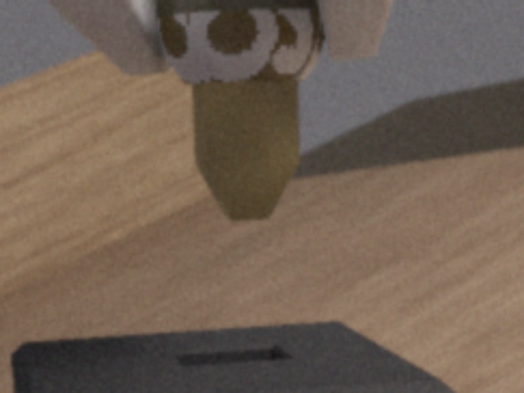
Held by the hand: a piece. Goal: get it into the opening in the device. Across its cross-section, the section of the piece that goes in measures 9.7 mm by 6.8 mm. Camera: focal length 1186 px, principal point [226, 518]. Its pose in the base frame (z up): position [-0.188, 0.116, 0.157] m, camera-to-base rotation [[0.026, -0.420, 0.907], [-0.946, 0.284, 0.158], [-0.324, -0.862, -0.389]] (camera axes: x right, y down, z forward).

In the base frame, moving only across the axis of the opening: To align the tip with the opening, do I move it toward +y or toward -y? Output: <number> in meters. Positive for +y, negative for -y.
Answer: 0.0020

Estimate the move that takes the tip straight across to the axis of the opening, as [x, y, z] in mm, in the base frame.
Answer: [-3.5, 2.0, 1.0]

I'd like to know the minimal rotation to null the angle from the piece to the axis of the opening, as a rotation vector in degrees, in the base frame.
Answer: [0, 0, 0]

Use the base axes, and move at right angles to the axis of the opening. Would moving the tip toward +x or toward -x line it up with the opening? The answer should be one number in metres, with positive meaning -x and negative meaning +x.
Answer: 0.0035

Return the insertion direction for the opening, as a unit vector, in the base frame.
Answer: [-0.10, 0.29, -0.95]

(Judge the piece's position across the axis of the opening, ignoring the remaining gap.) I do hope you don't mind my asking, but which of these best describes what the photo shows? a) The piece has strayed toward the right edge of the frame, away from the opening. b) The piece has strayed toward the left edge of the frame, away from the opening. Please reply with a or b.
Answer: a

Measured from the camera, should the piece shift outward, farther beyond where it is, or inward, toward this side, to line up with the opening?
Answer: Inward

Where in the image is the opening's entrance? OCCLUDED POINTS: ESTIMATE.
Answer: [230, 354]

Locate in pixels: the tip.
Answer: [247, 219]

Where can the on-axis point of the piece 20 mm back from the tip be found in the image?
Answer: [242, 13]

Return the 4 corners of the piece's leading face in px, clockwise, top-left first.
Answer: [226, 219], [263, 217], [268, 219], [232, 221]

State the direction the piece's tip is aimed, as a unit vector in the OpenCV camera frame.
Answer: [0.03, 0.95, 0.32]

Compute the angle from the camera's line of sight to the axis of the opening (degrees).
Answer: 79°

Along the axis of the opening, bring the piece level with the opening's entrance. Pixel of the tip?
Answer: [251, 347]

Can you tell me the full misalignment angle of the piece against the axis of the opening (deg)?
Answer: 0°
